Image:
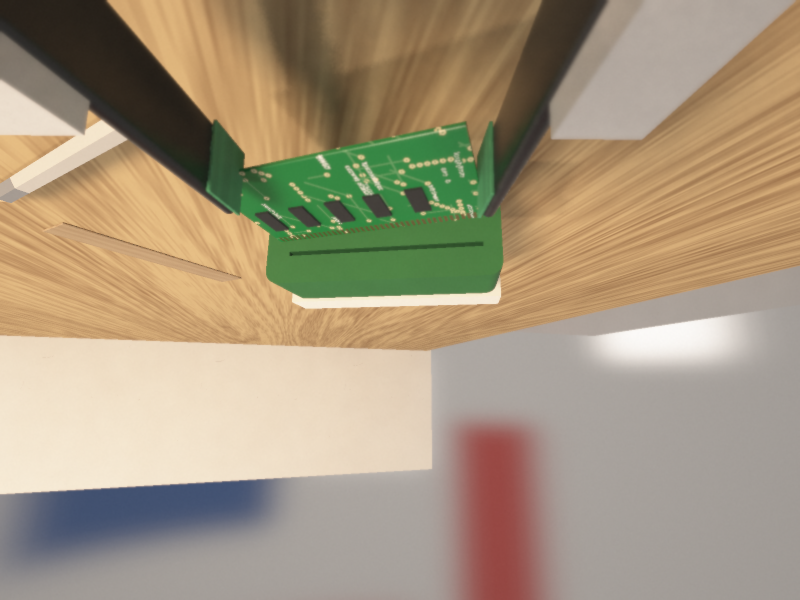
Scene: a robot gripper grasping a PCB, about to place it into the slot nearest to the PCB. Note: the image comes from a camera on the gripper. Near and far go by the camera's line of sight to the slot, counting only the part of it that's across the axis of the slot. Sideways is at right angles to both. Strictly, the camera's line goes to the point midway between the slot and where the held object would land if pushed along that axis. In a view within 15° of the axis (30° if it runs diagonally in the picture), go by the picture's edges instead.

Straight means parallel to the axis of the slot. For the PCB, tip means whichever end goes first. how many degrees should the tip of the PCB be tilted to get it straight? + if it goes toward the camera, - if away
-9°
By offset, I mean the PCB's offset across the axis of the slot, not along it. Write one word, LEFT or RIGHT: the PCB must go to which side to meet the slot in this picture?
LEFT
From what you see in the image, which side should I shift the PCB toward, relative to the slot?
The left
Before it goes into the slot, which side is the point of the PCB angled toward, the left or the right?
It's angled toward the right.
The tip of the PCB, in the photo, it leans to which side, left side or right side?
right
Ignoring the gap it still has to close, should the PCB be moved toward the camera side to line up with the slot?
Yes
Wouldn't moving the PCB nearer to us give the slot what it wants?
Yes
